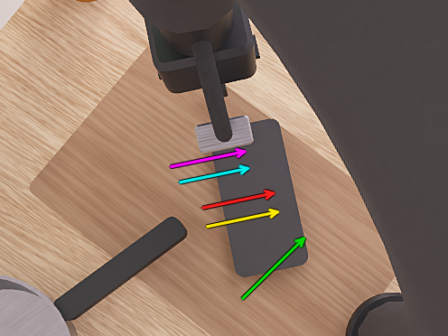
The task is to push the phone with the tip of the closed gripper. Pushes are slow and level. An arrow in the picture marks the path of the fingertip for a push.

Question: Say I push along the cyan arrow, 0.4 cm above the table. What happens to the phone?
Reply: It slides, and turns clockwise by about 25° (seen from above).
